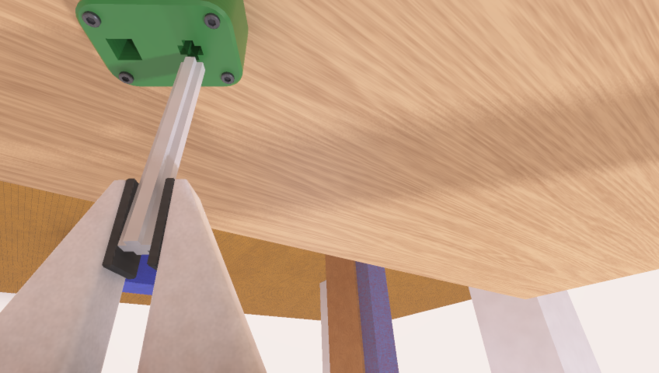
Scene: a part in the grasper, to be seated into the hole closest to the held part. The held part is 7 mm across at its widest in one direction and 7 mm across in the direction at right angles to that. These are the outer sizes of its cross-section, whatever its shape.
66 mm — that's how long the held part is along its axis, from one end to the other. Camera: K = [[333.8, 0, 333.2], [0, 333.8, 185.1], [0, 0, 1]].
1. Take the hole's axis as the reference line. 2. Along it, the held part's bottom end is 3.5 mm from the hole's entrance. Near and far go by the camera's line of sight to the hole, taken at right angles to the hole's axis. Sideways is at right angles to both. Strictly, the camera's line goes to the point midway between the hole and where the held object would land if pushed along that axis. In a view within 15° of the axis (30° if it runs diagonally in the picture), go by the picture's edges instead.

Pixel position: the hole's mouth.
[190, 50]

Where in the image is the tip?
[193, 66]

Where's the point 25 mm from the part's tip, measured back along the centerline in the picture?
[177, 118]

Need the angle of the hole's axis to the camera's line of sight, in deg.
39°

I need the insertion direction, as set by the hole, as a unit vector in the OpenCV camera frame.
[-0.05, -0.85, 0.53]

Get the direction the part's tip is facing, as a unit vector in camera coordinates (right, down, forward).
[-0.06, -0.81, 0.58]

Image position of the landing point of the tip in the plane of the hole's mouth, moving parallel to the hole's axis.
[195, 59]

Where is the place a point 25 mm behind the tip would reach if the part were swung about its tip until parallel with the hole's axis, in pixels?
[179, 121]

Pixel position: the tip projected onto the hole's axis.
[188, 57]

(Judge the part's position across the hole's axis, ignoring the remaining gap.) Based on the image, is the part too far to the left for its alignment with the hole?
No

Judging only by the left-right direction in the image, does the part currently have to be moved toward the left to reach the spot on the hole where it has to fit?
Yes

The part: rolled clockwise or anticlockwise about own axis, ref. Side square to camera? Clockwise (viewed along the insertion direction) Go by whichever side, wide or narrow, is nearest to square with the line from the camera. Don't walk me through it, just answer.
Anticlockwise

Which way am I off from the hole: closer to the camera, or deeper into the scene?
Deeper into the scene.

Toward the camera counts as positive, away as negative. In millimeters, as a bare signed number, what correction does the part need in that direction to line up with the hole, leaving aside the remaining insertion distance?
3.0

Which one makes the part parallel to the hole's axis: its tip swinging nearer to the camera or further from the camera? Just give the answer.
Nearer

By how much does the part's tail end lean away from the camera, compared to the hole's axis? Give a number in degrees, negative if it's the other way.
-3

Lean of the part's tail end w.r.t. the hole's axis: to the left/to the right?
Left

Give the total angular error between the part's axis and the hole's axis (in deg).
3°
